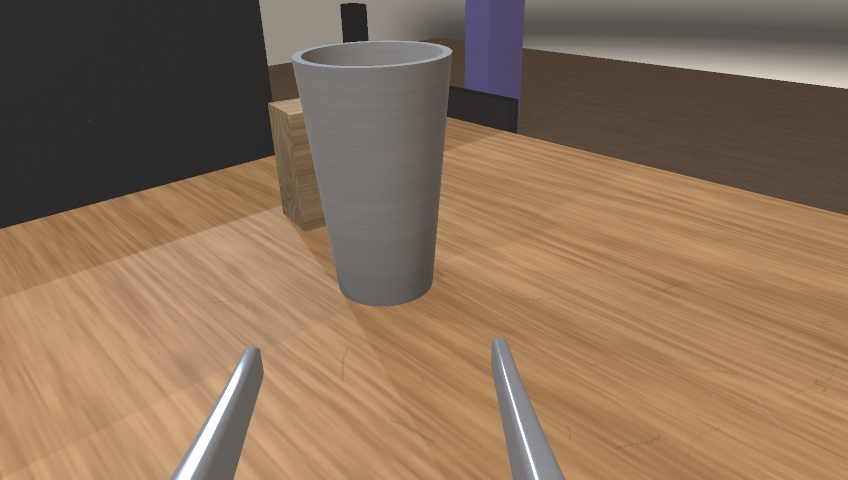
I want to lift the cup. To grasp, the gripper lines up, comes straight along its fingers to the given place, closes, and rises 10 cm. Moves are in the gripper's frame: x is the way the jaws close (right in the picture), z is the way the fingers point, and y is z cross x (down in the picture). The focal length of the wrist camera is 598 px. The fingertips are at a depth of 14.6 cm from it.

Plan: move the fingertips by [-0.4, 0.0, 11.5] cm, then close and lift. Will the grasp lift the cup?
Yes
